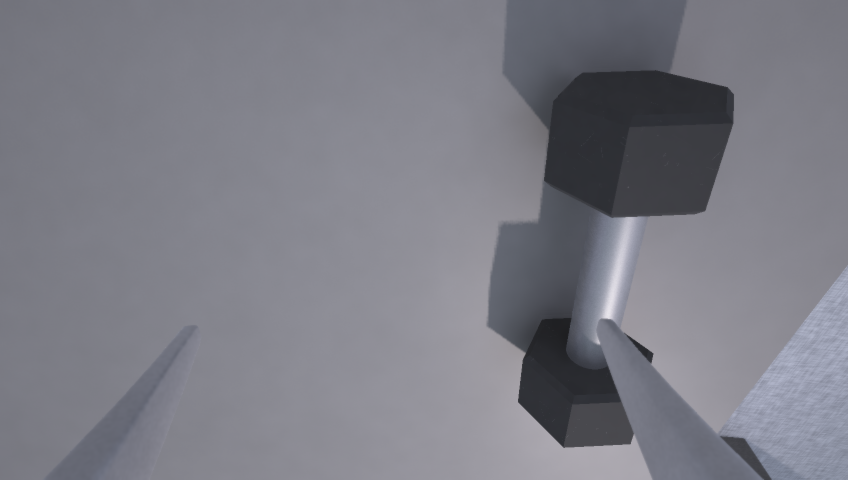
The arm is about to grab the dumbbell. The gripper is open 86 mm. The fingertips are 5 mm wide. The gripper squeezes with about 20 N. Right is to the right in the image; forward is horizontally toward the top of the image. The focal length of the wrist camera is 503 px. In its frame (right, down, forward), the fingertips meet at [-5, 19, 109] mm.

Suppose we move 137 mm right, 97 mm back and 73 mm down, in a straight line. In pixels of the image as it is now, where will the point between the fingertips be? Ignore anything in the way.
[708, 369]

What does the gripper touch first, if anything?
Nothing

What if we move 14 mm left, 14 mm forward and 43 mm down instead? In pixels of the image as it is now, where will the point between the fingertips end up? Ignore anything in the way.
[348, 184]

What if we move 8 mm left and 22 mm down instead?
[368, 270]

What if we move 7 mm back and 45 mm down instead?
[401, 242]

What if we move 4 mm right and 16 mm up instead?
[422, 385]

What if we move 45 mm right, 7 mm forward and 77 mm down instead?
[531, 156]

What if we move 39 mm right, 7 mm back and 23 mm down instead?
[549, 285]

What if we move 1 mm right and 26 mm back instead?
[409, 408]
